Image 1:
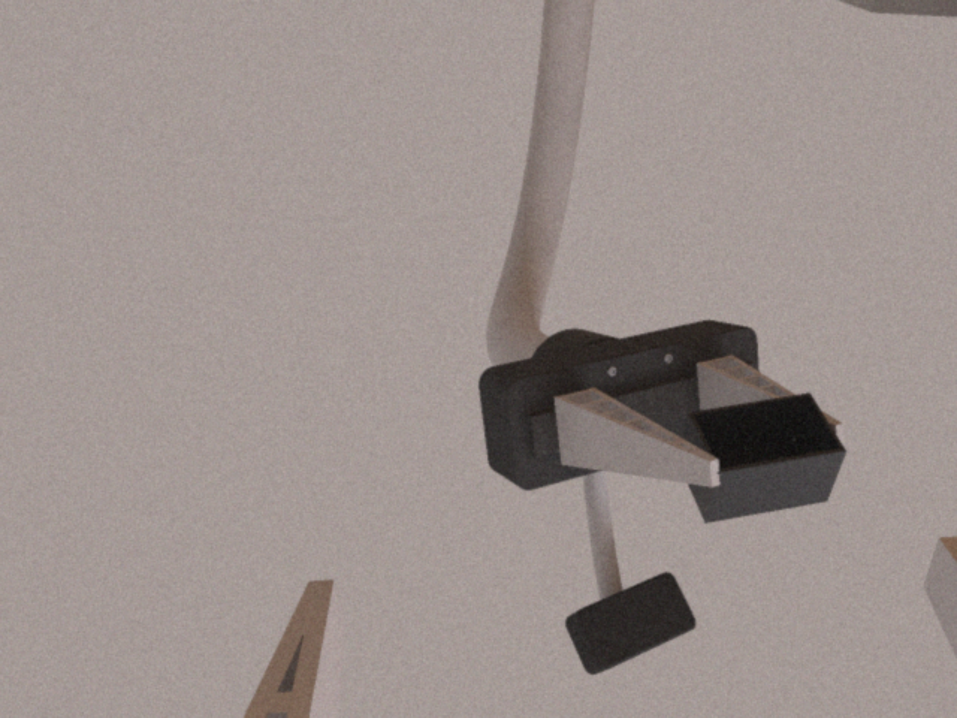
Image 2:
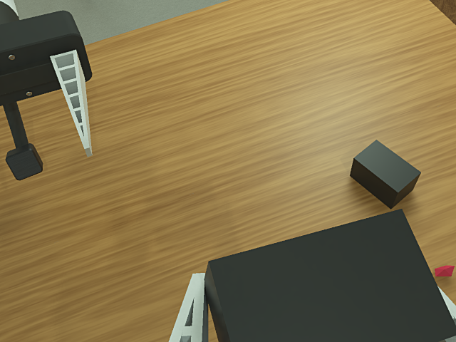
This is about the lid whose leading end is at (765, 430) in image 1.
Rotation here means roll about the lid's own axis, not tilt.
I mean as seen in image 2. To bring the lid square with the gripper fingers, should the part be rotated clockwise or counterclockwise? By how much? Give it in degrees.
13° clockwise
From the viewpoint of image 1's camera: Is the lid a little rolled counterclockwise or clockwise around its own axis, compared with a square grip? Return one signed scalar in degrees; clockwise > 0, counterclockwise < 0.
13
